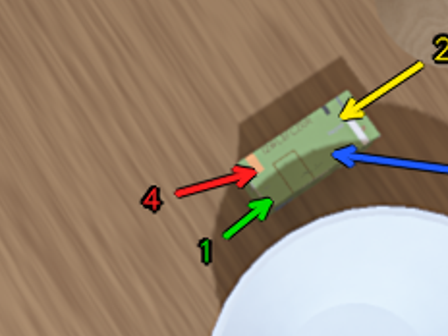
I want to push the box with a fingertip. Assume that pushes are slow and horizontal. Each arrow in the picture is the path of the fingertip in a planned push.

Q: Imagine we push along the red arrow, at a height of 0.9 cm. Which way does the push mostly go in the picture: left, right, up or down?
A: right

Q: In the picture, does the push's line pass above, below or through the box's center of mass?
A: Through it

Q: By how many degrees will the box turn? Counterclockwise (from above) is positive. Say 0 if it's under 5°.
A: 0
